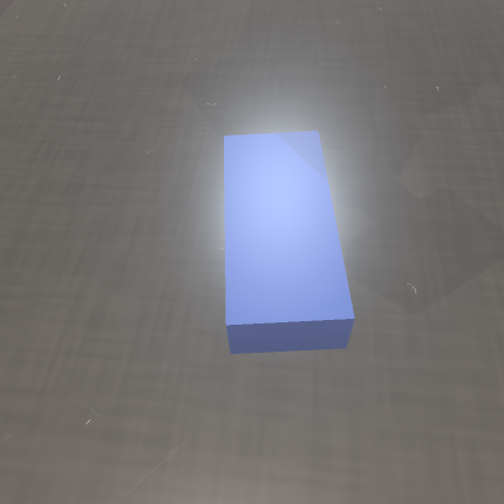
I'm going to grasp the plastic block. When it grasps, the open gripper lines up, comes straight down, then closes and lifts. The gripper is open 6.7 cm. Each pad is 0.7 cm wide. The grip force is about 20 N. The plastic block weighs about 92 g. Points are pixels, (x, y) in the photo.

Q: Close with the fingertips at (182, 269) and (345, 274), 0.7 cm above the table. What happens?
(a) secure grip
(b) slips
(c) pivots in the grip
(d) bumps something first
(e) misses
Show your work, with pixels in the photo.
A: Way in: clear.
The fingers overlap it by 1.7 cm from their tips.
Width at the pads: 4.3 cm
Once gripped, the pads press on it head-on.
Weight: about 92 g
Center of mass: (278, 231), 1.8 cm horizontally from the middle of where it's gripped
The pads can hold that.
Answer: a
